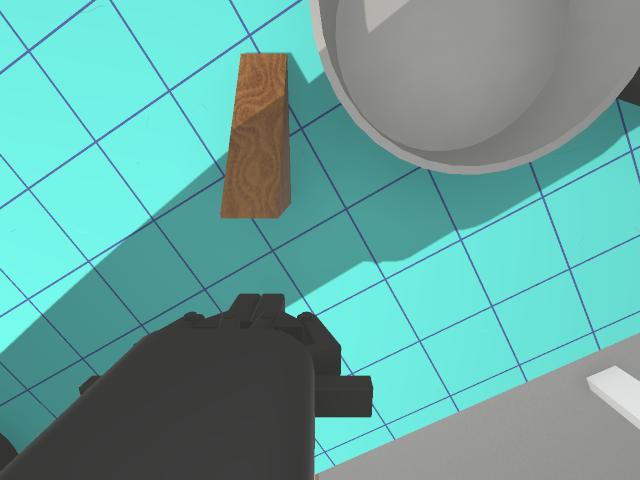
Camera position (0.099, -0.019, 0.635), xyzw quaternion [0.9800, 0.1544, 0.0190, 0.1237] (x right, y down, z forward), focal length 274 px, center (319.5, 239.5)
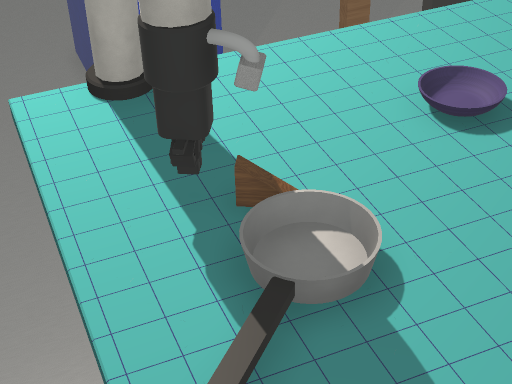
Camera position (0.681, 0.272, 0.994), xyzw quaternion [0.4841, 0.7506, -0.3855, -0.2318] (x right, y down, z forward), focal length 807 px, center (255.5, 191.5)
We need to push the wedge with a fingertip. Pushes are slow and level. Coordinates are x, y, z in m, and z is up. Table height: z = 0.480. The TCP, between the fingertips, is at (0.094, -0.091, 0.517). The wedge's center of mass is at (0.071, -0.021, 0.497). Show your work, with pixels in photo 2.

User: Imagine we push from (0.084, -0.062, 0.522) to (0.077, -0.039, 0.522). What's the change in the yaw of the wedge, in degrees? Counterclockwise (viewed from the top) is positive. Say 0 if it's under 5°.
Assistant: Center of mass: (261, 188)
Path: (219, 166) to (242, 167)
The line of the push goes through the center of mass.
That leaves almost no lever to turn it.
Answer: 0
